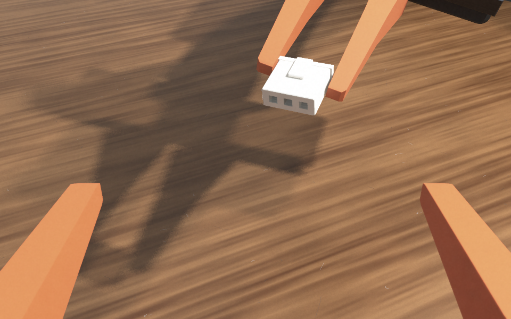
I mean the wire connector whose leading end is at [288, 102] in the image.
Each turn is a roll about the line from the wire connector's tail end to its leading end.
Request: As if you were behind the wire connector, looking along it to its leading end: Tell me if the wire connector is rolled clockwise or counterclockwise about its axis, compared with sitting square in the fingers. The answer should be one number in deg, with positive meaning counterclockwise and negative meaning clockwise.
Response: -12.7
